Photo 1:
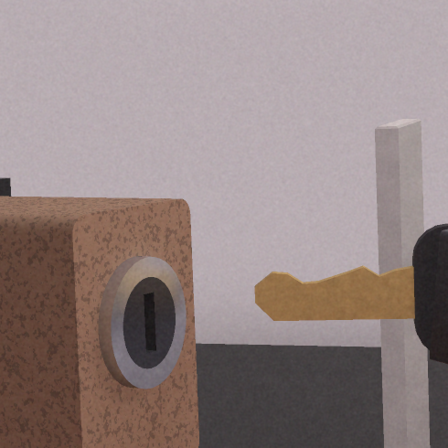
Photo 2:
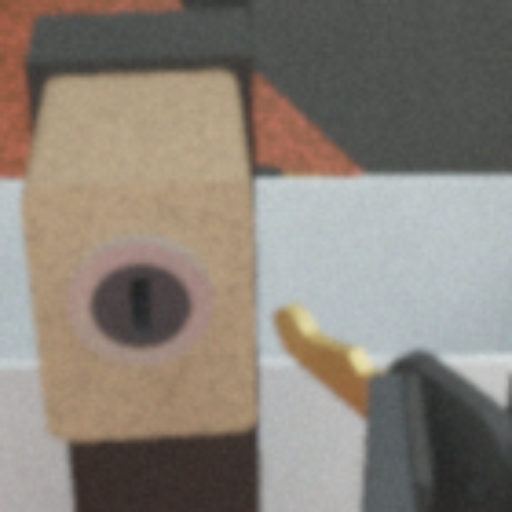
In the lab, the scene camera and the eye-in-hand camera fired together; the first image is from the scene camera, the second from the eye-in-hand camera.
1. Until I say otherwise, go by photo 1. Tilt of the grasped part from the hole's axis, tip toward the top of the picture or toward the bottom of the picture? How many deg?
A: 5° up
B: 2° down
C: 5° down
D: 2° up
C

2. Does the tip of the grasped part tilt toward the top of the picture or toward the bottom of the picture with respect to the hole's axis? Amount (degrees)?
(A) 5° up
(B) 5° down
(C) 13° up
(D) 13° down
B

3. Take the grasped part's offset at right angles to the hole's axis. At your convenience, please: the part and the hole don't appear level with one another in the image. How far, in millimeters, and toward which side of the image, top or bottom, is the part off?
Toward the top, 5.8 mm

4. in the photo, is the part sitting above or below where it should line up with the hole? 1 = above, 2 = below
1

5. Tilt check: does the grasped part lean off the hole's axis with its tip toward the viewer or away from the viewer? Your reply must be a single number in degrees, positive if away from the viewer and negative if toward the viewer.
-29

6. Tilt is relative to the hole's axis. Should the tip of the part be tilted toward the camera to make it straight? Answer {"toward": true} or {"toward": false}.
{"toward": false}

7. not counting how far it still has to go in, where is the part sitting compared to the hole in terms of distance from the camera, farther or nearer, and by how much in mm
farther, 19.0 mm

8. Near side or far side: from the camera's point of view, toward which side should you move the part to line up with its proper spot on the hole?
Near side
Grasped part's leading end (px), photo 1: [255, 294]
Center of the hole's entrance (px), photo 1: [149, 322]
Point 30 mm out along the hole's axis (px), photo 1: [316, 335]
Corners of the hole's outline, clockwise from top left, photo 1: [143, 294], [153, 292], [156, 350], [145, 353]
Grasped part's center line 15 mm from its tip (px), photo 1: [346, 292]
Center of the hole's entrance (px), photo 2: [140, 306]
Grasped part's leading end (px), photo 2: [279, 315]
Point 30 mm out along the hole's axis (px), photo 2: [137, 434]
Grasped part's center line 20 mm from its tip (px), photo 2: [364, 385]
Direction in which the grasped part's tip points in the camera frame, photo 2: [-0.56, -0.39, 0.73]
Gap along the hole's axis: 8.0 mm
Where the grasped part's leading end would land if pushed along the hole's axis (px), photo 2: [274, 286]
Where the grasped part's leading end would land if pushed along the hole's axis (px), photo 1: [214, 291]

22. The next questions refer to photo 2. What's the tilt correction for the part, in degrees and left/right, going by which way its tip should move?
29° right

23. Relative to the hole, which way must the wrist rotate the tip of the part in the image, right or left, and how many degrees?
Right, 29 degrees
